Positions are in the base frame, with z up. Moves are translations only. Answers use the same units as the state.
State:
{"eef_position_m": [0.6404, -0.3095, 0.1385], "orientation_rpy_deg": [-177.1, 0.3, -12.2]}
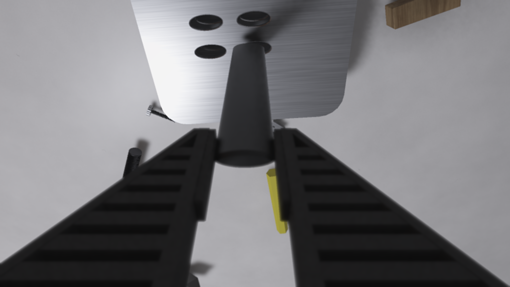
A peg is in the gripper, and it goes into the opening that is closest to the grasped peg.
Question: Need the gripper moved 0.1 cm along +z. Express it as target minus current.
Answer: [0.0000, 0.0000, 0.0010]
